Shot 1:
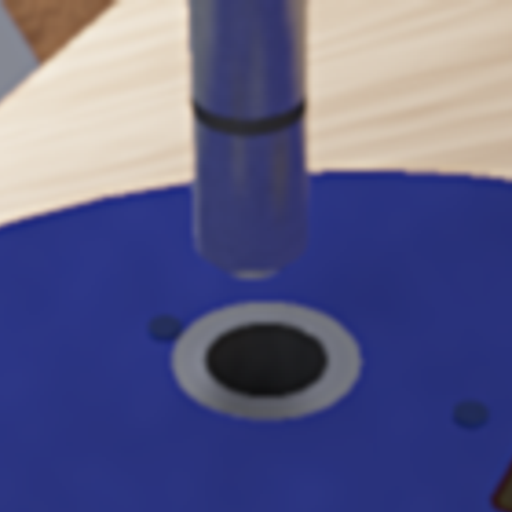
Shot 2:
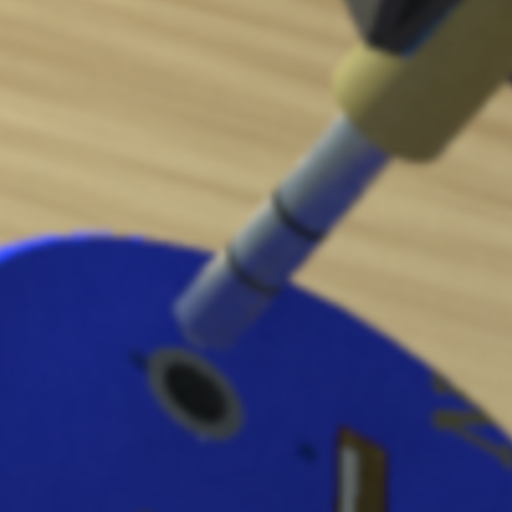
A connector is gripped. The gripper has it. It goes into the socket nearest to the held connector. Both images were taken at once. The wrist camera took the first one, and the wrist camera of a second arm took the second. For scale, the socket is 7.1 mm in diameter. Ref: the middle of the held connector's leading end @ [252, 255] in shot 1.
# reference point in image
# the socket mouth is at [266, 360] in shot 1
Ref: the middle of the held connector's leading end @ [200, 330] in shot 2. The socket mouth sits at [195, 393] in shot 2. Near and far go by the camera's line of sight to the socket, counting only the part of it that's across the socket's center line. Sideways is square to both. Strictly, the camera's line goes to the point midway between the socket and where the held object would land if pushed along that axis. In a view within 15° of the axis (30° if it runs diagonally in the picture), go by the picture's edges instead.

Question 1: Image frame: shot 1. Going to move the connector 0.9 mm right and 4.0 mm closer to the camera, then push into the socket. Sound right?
Yes. It's already straight, so go ahead.
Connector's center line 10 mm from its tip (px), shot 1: [249, 85]
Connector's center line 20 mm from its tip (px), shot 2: [323, 187]
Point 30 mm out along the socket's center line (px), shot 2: [389, 184]
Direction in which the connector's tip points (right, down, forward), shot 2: [-0.58, 0.64, 0.51]
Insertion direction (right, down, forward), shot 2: [-0.60, 0.63, 0.50]
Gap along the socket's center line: 4.0 mm
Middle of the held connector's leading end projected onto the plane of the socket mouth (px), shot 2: [175, 357]
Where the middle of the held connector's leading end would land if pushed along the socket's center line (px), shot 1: [251, 316]

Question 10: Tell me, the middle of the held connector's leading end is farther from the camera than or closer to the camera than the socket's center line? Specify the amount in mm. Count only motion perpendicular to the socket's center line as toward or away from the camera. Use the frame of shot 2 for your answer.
2.1 mm farther
